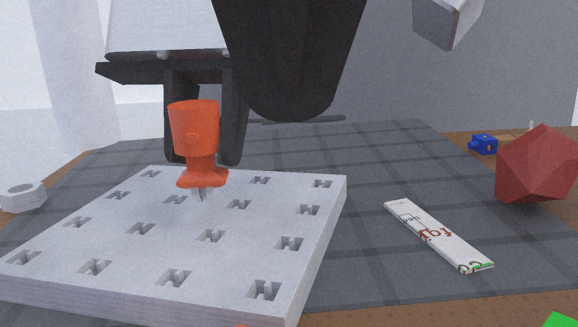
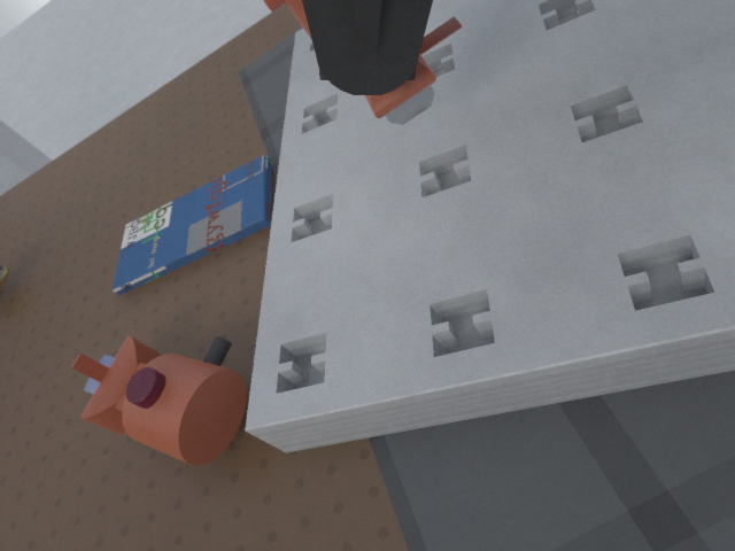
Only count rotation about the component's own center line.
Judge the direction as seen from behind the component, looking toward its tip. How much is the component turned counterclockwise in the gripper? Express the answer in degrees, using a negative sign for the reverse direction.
17
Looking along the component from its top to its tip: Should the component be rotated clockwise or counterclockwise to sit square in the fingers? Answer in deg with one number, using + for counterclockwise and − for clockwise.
-17
